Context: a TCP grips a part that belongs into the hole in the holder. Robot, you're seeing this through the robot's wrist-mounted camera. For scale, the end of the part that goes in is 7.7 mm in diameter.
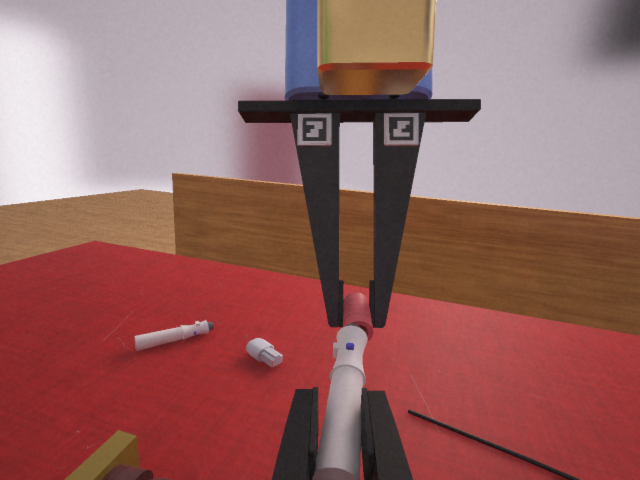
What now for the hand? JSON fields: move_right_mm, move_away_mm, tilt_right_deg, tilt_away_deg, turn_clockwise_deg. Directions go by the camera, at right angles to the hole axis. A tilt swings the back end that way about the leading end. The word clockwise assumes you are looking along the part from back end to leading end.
{"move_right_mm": 2.6, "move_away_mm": 3.5, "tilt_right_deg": 7, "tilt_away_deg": 2, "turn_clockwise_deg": 0}
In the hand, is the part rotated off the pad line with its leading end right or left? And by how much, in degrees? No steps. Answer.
Right, 7 degrees
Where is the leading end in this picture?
[352, 330]
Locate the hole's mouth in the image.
[358, 332]
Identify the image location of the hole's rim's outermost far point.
[359, 340]
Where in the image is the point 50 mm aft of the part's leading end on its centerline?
[341, 428]
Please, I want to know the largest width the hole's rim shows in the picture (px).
19 px
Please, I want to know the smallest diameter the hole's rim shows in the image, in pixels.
15 px
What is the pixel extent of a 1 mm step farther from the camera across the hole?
1.7
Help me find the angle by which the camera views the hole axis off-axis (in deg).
40 degrees
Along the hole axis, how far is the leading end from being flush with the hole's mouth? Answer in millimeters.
2.2 mm
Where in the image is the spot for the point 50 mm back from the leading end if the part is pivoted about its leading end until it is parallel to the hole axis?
[361, 433]
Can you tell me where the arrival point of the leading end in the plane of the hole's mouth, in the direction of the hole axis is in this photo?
[352, 327]
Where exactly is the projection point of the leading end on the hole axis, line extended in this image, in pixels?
[359, 336]
